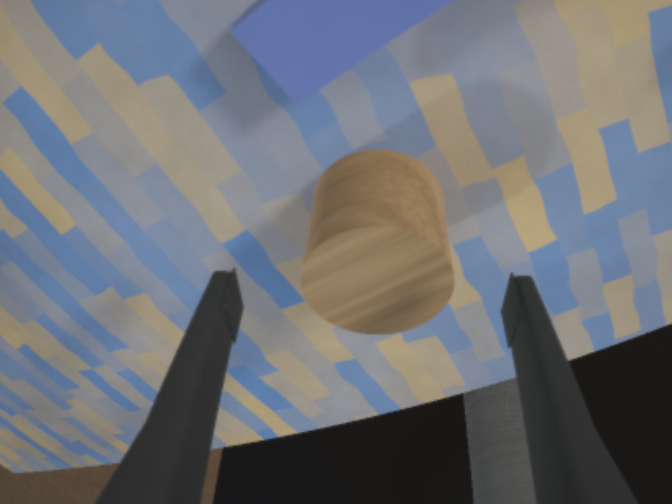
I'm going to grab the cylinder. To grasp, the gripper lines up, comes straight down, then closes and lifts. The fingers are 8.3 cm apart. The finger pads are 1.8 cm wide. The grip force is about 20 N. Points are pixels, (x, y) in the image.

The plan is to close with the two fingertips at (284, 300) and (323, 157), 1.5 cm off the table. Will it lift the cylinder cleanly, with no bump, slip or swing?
No.
